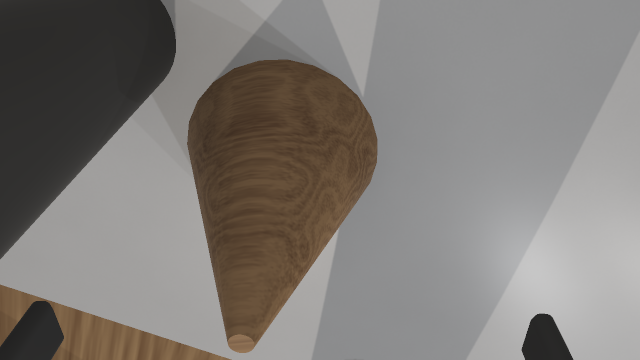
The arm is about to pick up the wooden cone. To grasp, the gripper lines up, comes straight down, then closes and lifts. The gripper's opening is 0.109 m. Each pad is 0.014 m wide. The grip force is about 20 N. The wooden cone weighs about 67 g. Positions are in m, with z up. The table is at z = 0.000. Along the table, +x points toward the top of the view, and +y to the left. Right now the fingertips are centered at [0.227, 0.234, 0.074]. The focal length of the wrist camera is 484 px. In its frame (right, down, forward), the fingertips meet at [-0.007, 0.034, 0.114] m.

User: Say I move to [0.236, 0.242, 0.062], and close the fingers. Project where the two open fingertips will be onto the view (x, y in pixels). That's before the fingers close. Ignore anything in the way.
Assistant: [42, 258] and [483, 268]

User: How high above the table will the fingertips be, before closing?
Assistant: 0.062 m

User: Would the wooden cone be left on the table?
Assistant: No

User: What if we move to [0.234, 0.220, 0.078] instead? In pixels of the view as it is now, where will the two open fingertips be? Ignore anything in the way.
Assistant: [103, 313] and [603, 326]

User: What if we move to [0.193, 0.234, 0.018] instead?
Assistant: [159, 270] and [454, 277]

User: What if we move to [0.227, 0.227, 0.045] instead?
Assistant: [134, 244] and [518, 253]
